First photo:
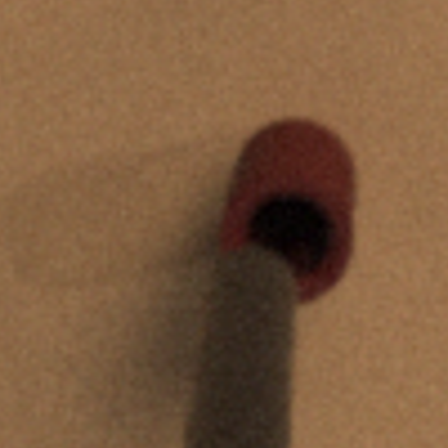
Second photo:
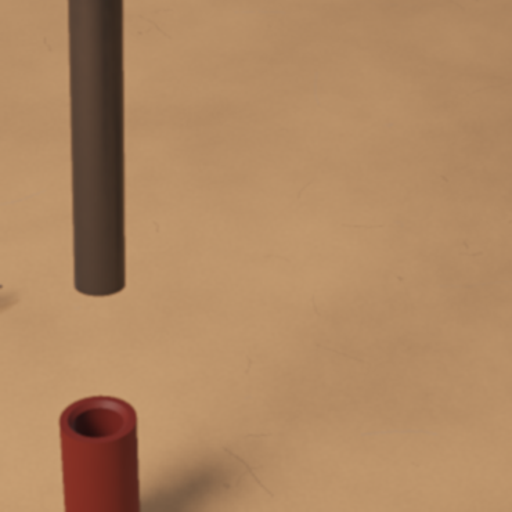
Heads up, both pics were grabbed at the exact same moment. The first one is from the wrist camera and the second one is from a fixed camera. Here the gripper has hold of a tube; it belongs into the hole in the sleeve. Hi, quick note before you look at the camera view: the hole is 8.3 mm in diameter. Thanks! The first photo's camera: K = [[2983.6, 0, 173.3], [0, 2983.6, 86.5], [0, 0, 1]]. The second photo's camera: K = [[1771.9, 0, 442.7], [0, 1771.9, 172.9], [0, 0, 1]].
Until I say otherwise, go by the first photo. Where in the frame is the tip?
(250, 291)
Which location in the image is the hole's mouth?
(286, 240)
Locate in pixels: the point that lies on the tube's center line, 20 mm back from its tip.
(242, 381)
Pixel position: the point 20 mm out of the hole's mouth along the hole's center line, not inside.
(279, 294)
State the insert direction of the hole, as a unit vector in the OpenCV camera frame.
[0.07, -0.18, 0.98]
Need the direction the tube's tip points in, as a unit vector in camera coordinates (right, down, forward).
[0.06, -0.29, 0.96]
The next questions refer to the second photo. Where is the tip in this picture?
(99, 284)
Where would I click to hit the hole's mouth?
(98, 418)
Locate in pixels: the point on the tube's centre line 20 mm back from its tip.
(98, 167)
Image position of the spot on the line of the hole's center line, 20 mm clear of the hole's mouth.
(93, 319)
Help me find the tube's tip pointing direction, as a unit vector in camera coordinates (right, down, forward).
[-0.06, 0.91, 0.40]
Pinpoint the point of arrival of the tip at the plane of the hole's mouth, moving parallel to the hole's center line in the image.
(106, 429)
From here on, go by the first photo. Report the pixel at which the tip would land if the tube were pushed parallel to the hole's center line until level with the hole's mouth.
(263, 215)
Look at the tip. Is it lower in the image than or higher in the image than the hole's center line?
higher
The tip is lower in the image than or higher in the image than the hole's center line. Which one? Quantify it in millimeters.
2.4 mm higher
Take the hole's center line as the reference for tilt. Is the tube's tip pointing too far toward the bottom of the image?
No
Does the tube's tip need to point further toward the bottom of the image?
Yes
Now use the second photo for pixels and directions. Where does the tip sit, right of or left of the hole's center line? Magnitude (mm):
1.2 mm right
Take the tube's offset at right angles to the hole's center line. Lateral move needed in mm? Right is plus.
-1.2 mm
